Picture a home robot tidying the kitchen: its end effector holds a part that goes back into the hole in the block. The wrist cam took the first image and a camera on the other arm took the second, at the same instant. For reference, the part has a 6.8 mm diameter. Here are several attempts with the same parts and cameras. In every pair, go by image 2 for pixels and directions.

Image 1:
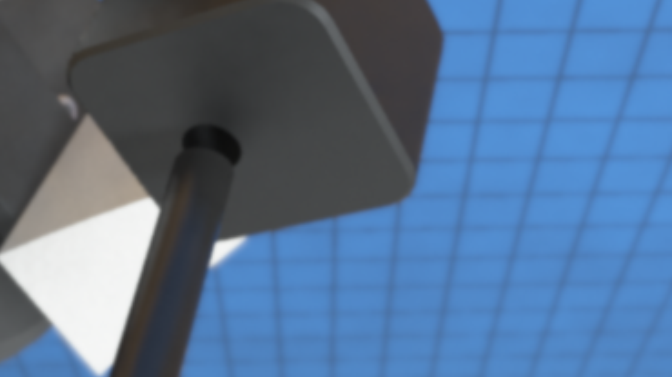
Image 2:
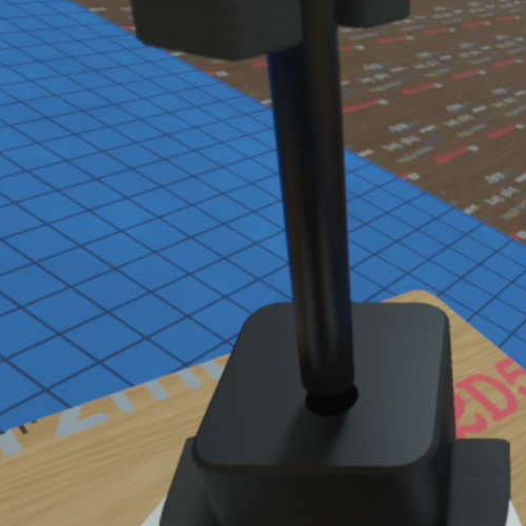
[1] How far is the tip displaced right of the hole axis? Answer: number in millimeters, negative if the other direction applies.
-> 0.0
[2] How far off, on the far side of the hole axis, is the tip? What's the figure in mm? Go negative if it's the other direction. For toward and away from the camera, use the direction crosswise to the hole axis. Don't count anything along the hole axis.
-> 0.0
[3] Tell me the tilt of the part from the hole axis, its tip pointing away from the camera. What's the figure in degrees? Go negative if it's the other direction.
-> 2

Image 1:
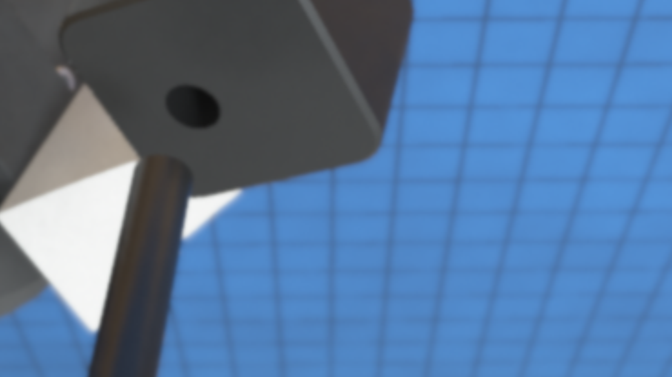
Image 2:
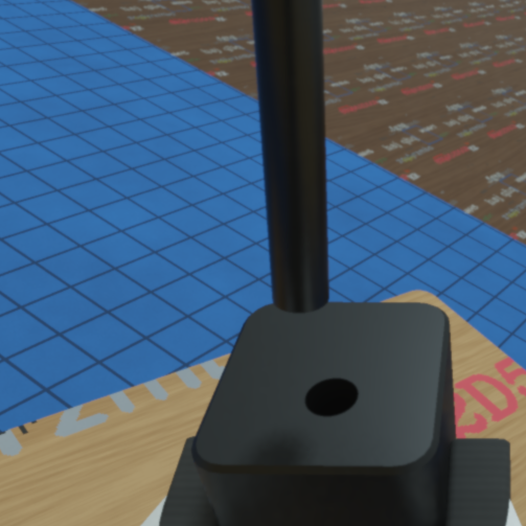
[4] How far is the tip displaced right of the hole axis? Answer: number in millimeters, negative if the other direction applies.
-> -1.3
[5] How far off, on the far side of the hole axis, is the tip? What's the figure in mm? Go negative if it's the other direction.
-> 2.6
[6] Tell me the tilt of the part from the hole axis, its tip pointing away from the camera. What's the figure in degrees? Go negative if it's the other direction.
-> -4

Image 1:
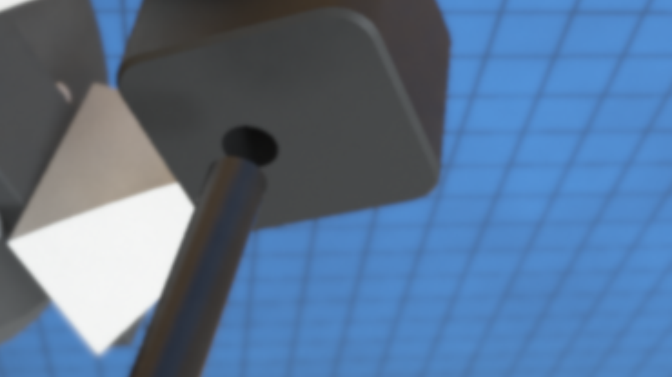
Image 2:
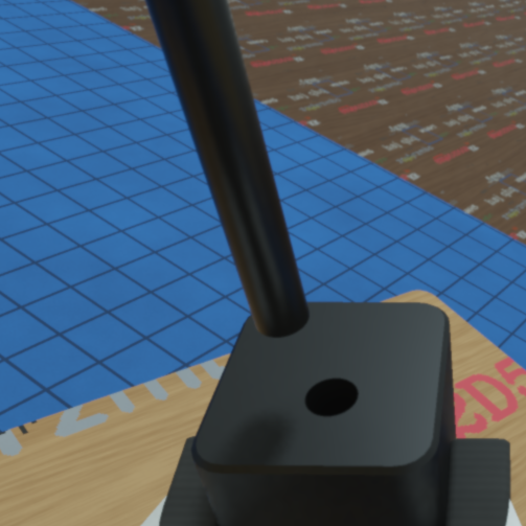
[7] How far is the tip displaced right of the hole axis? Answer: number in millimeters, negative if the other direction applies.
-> -3.9
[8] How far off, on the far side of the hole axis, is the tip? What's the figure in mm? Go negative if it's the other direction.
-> 4.4
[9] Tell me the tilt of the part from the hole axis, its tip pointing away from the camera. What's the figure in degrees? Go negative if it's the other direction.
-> 6

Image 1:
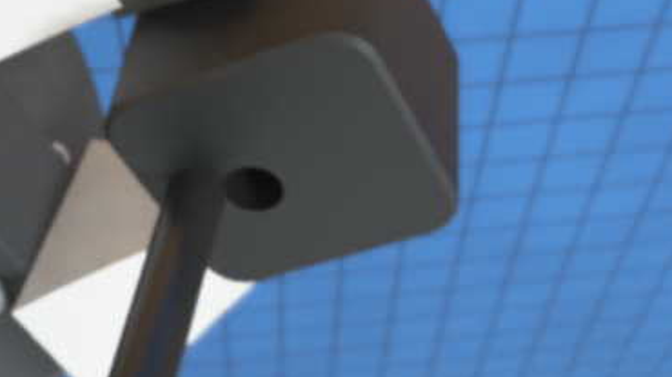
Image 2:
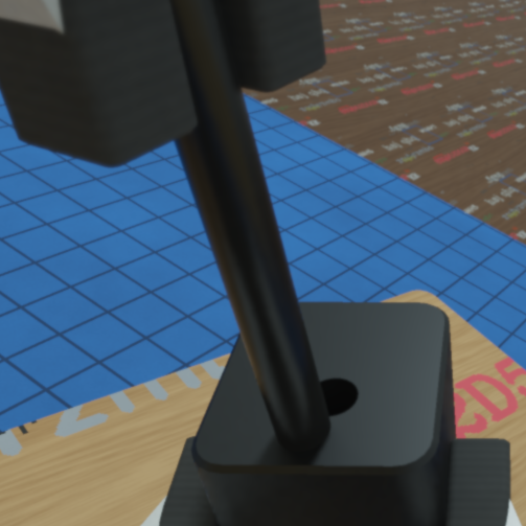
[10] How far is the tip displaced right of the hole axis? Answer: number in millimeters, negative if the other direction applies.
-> -4.3
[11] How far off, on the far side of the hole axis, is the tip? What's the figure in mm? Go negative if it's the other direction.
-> -4.8
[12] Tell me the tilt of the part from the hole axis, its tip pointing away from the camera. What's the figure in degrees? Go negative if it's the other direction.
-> 2

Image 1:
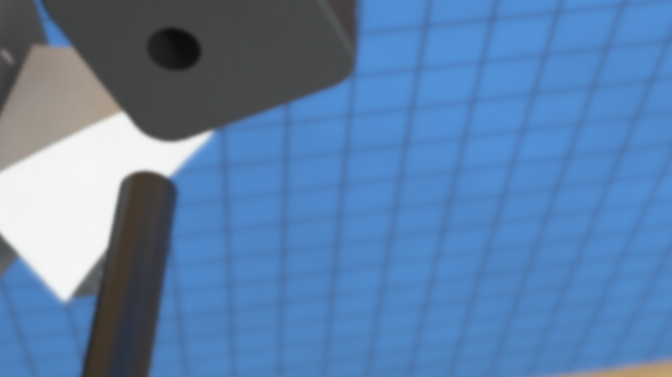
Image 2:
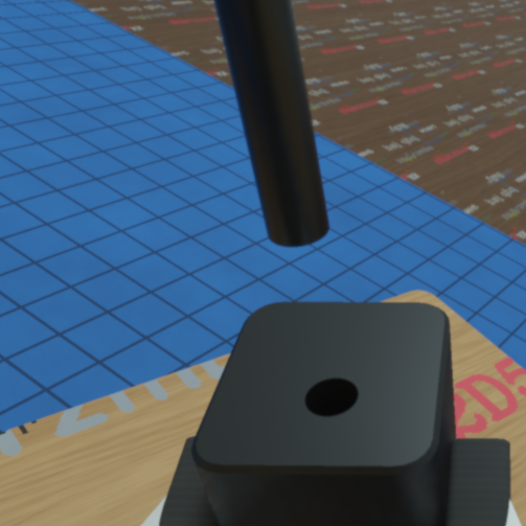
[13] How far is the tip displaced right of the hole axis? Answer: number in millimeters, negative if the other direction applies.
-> 0.0
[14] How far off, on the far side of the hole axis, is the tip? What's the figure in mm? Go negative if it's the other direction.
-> 0.0
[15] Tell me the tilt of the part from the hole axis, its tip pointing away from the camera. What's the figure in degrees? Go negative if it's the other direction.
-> 0
